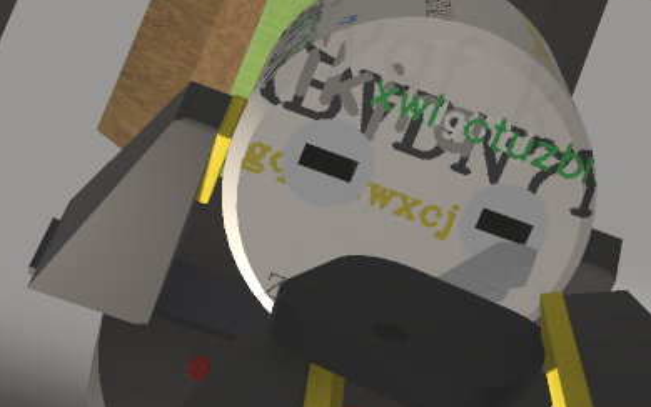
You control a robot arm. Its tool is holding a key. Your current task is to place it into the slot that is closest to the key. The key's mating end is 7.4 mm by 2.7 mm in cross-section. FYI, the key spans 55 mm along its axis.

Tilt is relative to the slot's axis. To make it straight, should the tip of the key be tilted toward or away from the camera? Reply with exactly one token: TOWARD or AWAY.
TOWARD
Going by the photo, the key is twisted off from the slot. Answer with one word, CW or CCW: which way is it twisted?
CCW
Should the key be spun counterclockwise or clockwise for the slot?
Clockwise
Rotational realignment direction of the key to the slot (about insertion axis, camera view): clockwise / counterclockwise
clockwise
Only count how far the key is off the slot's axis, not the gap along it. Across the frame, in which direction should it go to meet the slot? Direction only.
left
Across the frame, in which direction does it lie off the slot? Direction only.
right
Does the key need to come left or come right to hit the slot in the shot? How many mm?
Left, 2.5 mm
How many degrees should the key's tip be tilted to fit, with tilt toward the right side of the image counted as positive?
-19°
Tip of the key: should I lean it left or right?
Left.
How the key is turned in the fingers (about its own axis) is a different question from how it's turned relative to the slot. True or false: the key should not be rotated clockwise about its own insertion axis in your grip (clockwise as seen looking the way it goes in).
True
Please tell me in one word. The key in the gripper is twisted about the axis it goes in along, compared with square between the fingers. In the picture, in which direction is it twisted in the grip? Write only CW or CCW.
CW
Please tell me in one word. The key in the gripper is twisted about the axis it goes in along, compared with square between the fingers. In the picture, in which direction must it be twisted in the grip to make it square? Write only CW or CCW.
CCW
